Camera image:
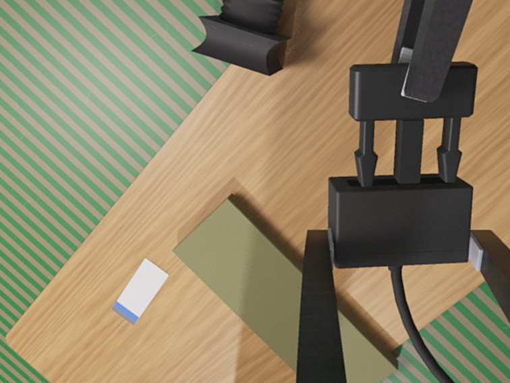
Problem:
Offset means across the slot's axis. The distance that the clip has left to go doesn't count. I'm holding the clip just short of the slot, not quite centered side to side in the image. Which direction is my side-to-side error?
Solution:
Rightward.

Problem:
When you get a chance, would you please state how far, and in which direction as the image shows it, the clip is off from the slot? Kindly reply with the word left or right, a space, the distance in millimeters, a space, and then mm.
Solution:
right 2.7 mm

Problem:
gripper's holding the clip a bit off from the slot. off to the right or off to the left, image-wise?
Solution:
to the right

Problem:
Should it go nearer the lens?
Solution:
No

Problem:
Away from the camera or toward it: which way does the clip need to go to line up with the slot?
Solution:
away

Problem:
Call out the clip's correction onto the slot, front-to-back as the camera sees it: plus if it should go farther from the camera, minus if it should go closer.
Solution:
+12.0 mm

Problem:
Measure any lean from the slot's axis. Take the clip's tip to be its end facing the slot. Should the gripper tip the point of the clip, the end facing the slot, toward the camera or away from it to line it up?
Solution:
Toward the camera

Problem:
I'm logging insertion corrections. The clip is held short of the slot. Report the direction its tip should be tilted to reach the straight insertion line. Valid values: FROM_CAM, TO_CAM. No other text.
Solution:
TO_CAM

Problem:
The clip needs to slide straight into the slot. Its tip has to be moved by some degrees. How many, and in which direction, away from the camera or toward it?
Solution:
6 degrees, toward the camera.
